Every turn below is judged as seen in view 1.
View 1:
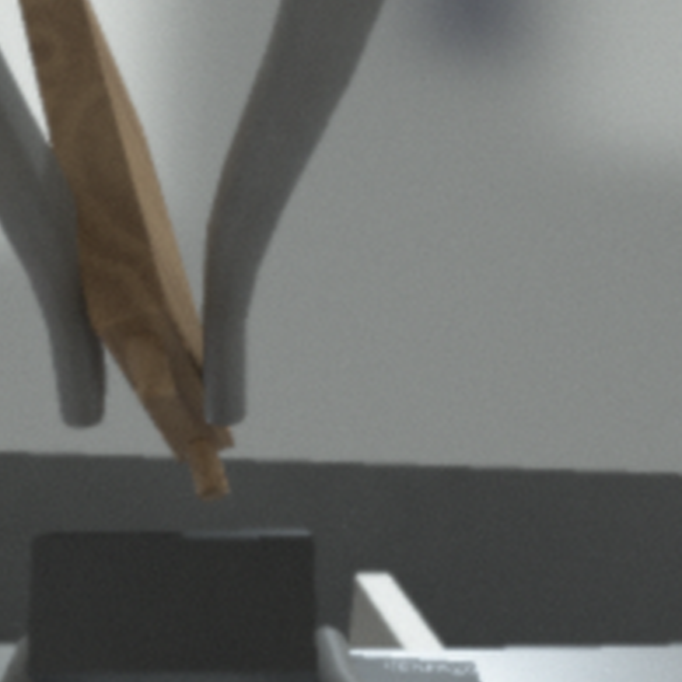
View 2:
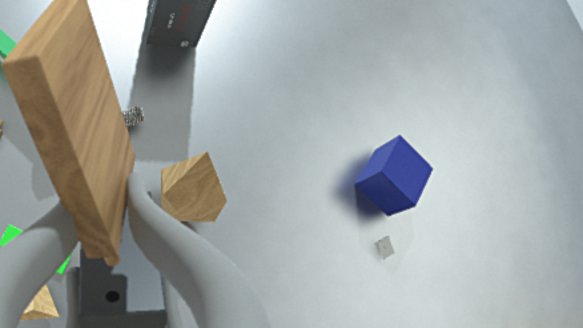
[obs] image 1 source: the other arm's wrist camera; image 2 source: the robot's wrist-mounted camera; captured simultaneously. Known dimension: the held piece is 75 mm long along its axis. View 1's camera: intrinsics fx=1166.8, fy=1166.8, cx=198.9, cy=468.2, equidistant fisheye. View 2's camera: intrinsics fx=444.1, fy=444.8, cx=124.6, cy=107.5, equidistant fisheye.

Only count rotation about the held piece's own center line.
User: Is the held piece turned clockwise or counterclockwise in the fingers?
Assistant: Counterclockwise
